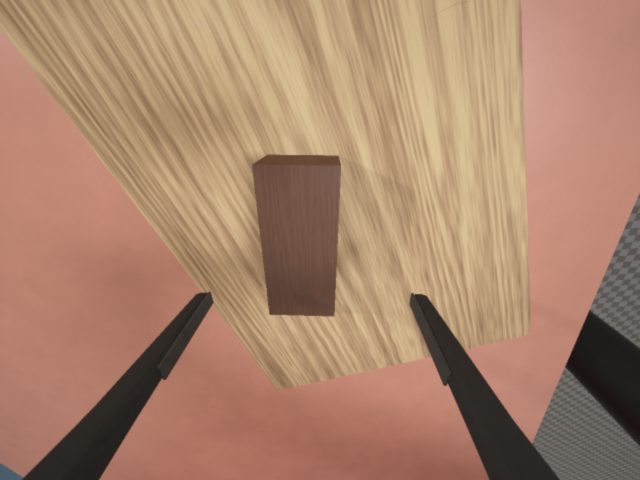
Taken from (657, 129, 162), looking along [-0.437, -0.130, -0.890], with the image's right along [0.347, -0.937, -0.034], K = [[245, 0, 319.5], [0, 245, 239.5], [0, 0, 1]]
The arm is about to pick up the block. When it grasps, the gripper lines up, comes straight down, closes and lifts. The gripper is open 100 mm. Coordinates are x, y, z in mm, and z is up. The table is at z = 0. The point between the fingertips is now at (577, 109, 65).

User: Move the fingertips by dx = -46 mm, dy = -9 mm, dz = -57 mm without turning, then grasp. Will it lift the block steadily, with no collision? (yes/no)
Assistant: no

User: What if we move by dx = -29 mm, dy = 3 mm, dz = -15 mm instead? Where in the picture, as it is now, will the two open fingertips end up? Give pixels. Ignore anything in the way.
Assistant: (209, 314) and (373, 315)

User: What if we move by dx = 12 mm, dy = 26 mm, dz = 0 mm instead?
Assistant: (162, 263) and (372, 263)
